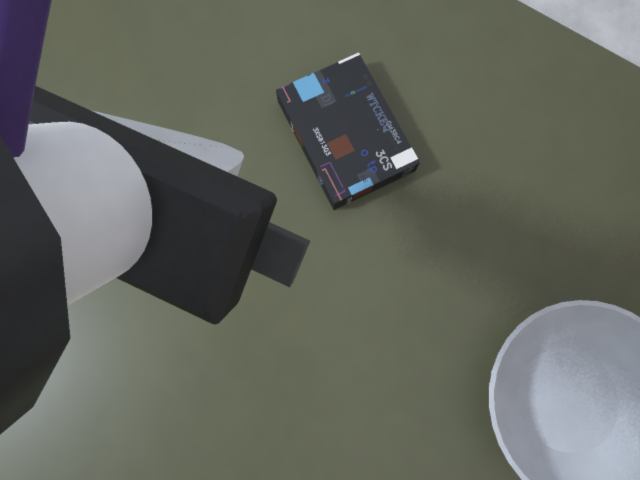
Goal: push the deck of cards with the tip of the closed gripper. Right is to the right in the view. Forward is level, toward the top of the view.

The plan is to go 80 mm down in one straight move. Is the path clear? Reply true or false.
true
